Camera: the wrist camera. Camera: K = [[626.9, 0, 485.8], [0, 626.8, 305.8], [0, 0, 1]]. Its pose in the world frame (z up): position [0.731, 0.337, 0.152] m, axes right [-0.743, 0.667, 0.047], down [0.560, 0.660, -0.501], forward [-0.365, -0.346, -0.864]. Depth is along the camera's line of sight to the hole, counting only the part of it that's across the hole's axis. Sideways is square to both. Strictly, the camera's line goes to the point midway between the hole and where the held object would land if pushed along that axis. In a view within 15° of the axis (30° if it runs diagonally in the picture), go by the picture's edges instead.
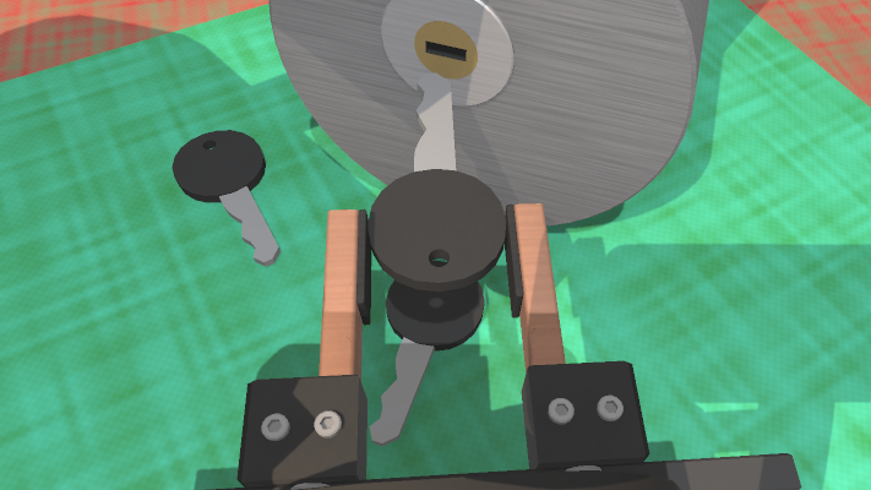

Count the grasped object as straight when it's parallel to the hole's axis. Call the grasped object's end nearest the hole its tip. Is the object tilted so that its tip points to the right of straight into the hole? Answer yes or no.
no
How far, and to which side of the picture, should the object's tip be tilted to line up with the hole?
19° to the right
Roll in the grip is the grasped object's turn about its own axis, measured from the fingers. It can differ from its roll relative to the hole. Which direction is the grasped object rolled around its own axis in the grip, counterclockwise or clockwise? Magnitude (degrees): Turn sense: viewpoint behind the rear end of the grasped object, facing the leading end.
0 degrees
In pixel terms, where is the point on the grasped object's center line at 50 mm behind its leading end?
[439, 264]
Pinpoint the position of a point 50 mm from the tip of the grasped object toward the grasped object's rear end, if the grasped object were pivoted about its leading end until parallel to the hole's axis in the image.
[349, 249]
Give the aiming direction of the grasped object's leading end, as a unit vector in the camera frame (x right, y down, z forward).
[-0.07, -0.88, 0.46]
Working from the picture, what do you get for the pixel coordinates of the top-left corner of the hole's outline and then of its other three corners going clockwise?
[425, 40], [466, 49], [466, 61], [425, 52]
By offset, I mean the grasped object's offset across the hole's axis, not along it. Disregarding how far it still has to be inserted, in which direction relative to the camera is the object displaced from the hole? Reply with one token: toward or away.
away
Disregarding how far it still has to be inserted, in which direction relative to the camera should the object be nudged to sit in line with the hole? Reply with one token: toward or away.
toward
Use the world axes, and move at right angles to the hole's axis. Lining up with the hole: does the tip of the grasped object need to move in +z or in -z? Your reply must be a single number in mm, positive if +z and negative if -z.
6
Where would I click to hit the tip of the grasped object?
[431, 77]
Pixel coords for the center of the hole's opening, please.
[445, 51]
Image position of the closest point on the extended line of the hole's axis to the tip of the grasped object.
[443, 56]
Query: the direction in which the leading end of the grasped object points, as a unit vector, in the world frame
[-0.61, -0.79, 0.04]
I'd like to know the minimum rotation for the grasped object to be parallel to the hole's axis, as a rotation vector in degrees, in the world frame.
[1, -2, -20]
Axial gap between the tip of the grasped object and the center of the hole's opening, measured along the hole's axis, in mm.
2 mm
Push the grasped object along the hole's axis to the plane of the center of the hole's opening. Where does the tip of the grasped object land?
[433, 71]
